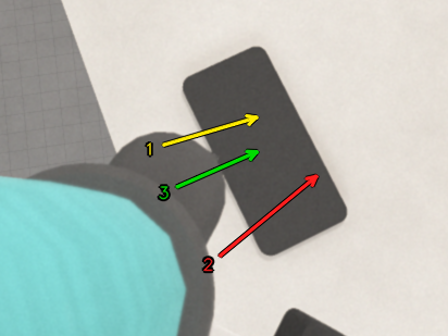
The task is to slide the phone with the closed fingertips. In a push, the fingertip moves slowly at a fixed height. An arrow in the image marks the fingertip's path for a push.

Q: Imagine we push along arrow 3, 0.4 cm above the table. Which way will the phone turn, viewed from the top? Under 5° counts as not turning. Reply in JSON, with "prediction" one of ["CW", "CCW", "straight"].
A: {"prediction": "straight"}
